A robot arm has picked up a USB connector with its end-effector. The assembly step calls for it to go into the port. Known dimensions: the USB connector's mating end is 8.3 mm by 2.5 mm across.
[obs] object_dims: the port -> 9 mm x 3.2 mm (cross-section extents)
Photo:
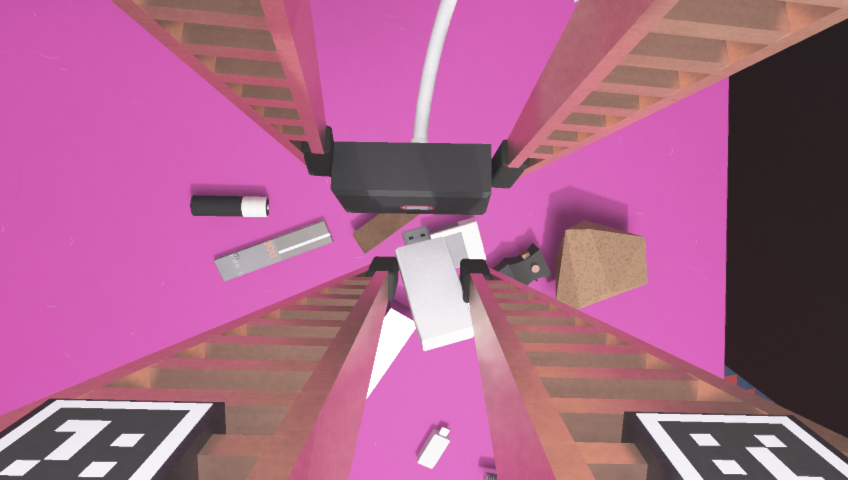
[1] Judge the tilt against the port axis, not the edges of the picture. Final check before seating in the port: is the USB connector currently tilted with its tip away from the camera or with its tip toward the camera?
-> It is tilted with its tip 22° away from the camera.

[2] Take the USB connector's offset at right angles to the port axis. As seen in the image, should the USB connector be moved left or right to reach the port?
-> Right

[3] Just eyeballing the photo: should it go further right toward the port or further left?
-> It should go further right.

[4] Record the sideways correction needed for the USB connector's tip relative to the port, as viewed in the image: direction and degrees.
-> Right, 16°

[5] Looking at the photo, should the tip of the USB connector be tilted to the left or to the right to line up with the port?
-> To the right.
